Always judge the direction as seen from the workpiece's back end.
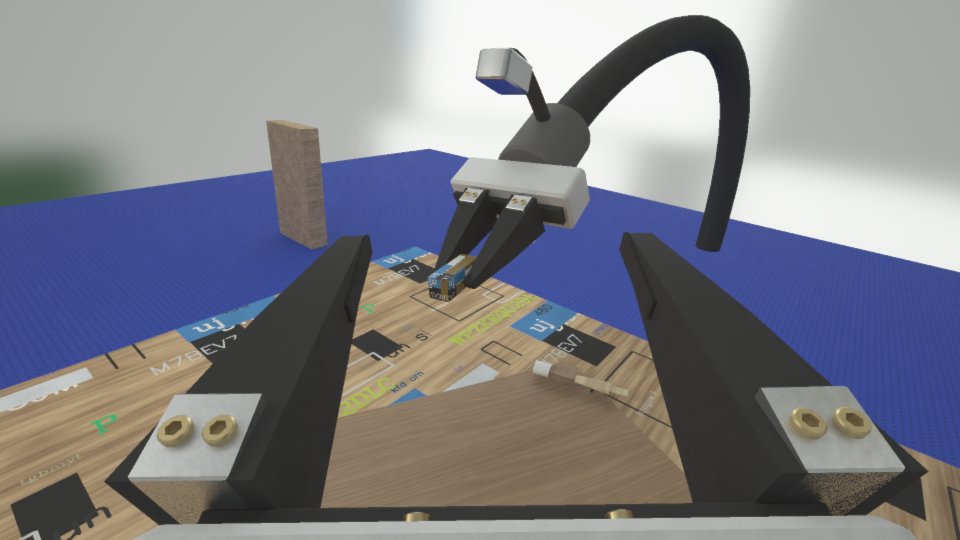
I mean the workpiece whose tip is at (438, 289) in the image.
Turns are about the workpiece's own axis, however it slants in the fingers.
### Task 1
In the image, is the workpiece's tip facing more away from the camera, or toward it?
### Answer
Toward
